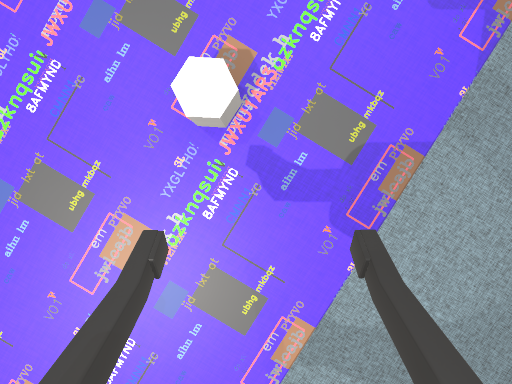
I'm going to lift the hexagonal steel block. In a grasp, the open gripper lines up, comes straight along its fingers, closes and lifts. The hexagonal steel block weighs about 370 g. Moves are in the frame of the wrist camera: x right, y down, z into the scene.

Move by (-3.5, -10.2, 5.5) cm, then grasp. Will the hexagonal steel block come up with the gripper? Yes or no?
No

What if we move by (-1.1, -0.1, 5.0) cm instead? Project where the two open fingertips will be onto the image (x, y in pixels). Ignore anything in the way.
(172, 225) and (308, 224)

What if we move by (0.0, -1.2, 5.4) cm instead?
(192, 208) and (324, 207)

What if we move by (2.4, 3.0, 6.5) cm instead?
(231, 269) and (356, 269)

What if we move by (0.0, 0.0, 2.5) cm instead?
(181, 232) and (337, 232)

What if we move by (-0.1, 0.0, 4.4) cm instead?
(186, 228) and (326, 228)

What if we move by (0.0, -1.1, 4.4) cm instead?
(188, 209) and (328, 209)

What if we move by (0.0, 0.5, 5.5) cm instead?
(192, 233) and (324, 233)

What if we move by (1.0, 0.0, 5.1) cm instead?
(207, 226) and (341, 226)
